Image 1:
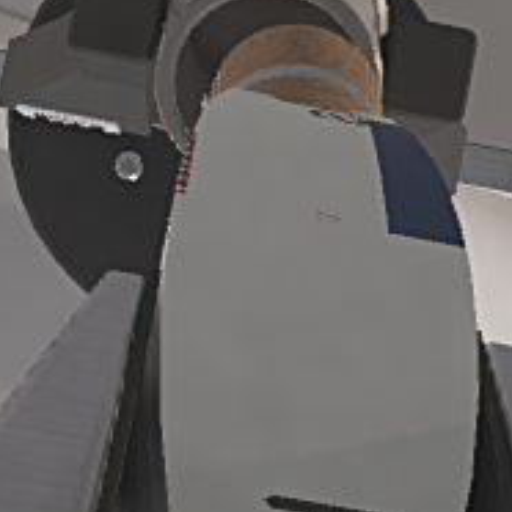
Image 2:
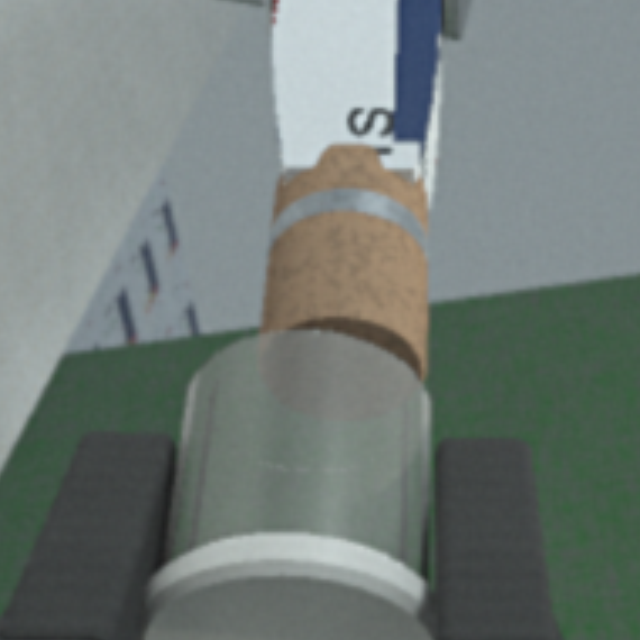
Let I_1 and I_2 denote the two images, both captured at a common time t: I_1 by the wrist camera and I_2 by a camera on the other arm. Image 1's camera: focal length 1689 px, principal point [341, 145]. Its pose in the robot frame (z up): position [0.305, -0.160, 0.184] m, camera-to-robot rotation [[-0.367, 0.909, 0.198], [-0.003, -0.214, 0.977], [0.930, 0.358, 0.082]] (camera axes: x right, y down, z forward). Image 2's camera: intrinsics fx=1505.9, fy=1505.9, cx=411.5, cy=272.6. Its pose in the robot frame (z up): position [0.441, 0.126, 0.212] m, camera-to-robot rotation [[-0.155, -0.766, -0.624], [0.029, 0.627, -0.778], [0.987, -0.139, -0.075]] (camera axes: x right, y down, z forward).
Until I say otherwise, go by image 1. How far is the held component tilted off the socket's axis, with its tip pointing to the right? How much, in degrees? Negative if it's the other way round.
0.0
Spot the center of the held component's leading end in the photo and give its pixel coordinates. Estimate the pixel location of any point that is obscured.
[295, 103]
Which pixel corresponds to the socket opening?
[268, 85]
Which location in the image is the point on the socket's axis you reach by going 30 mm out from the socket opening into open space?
[260, 188]
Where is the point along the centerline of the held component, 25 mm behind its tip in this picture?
[293, 192]
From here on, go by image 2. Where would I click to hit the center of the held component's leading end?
[341, 371]
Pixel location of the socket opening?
[309, 407]
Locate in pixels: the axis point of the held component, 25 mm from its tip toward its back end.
[351, 204]
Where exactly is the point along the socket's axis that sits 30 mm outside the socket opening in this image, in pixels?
[325, 202]
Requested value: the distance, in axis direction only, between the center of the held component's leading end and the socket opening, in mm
5.1
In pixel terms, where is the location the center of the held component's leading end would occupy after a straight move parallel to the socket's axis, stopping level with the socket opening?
[339, 410]
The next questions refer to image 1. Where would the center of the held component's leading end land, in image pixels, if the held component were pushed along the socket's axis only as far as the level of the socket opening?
[296, 88]
